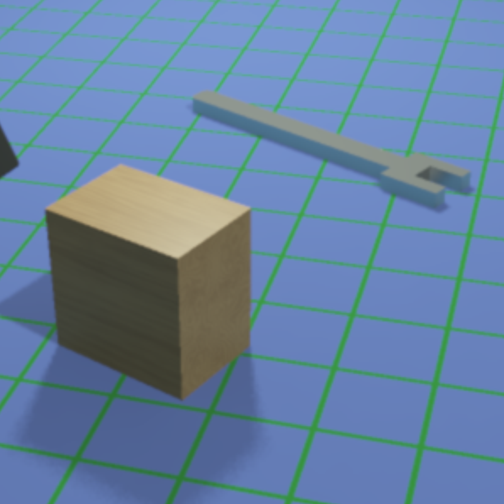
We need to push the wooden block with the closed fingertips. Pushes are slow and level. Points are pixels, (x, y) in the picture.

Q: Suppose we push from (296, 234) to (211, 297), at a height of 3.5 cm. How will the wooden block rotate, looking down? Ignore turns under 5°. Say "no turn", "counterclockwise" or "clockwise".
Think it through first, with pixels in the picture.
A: In the picture, it goes mostly left.
The center of mass is at (150, 279).
The push's line passes below the center of mass.
Pushing left, below the center of mass, turns it clockwise.
Answer: clockwise
